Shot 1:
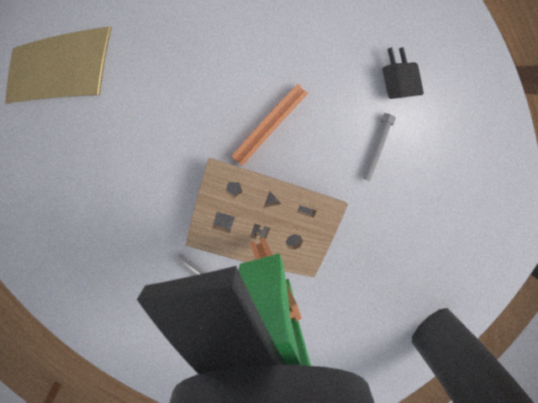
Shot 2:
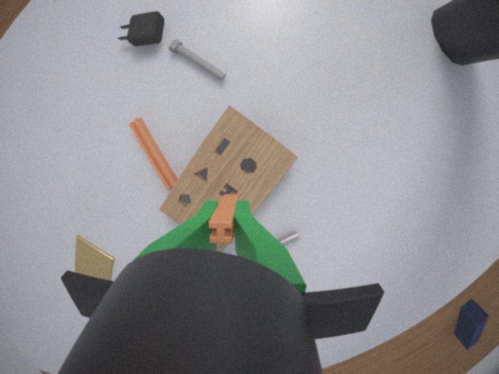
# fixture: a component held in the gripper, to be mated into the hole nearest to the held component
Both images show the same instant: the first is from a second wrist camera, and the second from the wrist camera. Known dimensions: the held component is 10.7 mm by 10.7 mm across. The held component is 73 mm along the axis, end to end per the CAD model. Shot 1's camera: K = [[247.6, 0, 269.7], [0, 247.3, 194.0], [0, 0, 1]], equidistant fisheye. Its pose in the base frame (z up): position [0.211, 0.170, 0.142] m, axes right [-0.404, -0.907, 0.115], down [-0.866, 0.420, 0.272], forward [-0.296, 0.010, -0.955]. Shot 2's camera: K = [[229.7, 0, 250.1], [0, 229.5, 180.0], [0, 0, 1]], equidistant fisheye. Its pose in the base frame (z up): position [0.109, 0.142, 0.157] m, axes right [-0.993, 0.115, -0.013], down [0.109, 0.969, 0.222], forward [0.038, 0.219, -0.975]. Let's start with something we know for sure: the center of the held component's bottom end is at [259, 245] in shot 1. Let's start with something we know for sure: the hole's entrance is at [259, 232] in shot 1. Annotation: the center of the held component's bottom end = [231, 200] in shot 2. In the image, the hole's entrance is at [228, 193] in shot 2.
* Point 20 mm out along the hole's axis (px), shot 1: [262, 245]
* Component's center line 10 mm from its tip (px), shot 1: [261, 252]
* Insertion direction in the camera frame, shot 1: [-0.12, -0.27, 0.96]
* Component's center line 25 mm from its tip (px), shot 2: [229, 208]
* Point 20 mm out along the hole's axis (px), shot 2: [225, 200]
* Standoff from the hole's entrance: 11.8 mm
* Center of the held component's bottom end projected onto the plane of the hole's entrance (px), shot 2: [232, 196]
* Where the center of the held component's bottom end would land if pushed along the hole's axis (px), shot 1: [257, 238]
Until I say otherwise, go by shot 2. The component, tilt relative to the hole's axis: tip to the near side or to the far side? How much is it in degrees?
6 degrees to the far side
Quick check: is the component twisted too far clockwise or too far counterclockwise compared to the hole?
counterclockwise
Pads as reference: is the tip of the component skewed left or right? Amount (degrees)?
1 degree left
